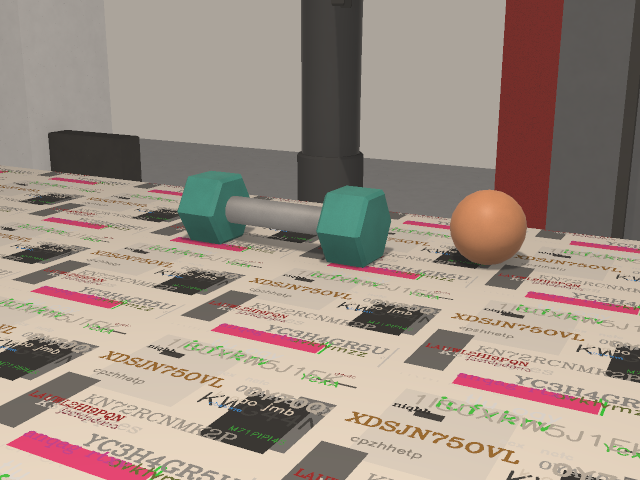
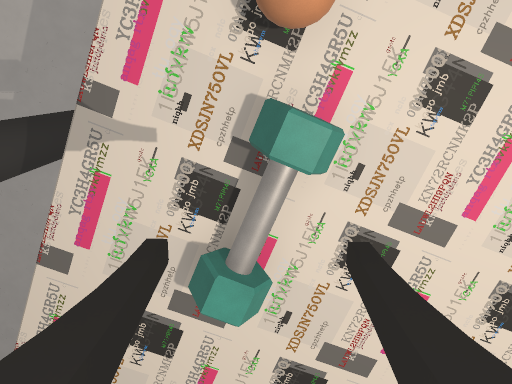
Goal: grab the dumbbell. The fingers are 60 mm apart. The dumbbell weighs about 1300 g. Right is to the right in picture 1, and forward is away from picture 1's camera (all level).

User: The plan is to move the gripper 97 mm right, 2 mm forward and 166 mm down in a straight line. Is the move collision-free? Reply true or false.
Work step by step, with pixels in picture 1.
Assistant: Path of the gripper's tip: [342, 7] to [454, 211]
Height above the table: 199 mm to 34 mm
After 181 mm, a finger hits the ball at [456, 208].
Answer: false
